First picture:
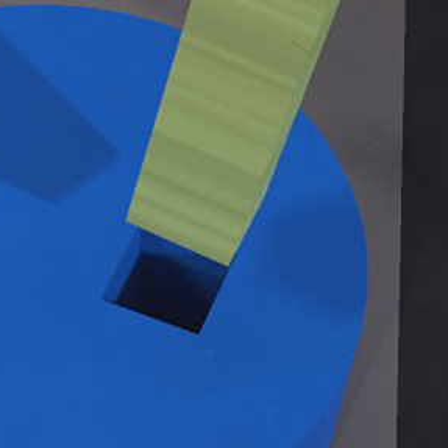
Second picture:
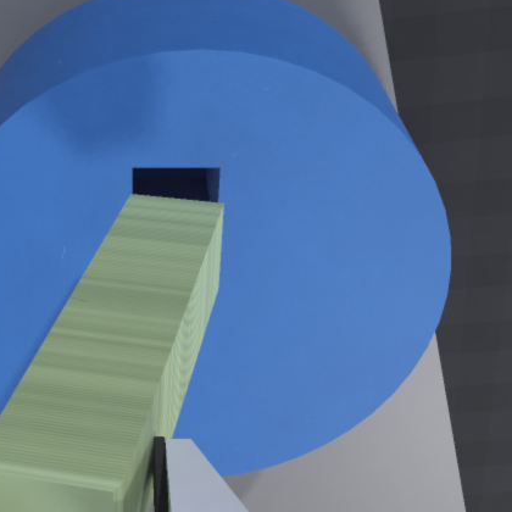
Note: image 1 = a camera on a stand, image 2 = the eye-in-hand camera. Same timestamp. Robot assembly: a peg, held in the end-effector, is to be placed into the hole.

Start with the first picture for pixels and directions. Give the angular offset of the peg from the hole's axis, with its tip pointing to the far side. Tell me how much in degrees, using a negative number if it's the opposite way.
-10

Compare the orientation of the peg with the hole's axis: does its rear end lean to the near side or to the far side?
far side

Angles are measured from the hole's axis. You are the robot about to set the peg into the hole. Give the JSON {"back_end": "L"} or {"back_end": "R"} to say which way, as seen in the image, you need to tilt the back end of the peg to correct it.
{"back_end": "L"}

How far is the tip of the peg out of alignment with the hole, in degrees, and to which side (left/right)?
10 degrees, left
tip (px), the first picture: (194, 214)
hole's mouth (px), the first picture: (169, 276)
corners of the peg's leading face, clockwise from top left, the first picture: (166, 166), (254, 205), (223, 264), (132, 224)
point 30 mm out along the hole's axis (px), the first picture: (176, 174)
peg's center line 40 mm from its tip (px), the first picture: (258, 28)
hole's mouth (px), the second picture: (175, 205)
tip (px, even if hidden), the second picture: (176, 239)
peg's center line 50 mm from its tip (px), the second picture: (120, 366)
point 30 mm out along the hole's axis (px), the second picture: (181, 281)
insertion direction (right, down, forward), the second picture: [0.00, -0.55, 0.84]
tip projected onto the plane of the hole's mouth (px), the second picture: (172, 192)
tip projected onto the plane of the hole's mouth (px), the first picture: (188, 279)
